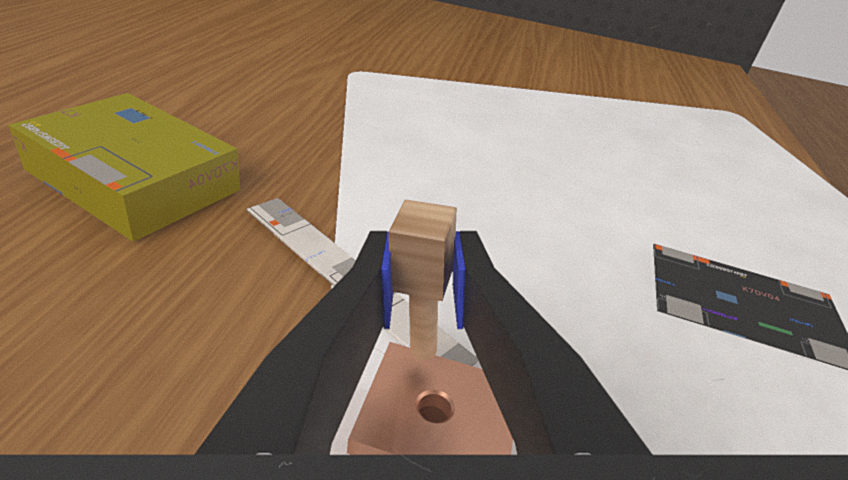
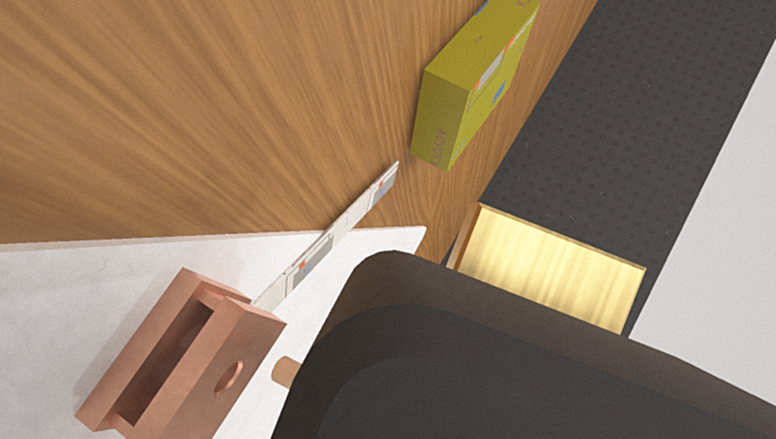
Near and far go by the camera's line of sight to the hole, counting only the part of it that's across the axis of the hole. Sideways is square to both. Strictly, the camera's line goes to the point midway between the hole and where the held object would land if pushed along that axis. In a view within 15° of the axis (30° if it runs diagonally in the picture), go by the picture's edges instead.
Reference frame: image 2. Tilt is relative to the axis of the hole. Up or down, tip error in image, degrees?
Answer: Down 6°
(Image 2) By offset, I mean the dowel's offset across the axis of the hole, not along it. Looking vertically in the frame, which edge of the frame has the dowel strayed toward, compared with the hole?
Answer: The top edge
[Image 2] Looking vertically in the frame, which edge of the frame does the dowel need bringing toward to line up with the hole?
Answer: The bottom edge
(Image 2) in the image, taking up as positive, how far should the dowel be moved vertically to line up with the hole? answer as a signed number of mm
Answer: -10 mm
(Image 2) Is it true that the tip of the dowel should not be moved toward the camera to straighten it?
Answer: No
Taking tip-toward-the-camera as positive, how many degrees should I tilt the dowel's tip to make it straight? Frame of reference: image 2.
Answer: 6 degrees
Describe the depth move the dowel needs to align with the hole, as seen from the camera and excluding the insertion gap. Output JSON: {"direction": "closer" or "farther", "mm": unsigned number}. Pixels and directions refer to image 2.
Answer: {"direction": "closer", "mm": 11}
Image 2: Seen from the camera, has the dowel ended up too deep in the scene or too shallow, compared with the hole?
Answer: Too deep
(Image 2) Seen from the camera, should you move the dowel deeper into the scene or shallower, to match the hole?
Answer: Shallower
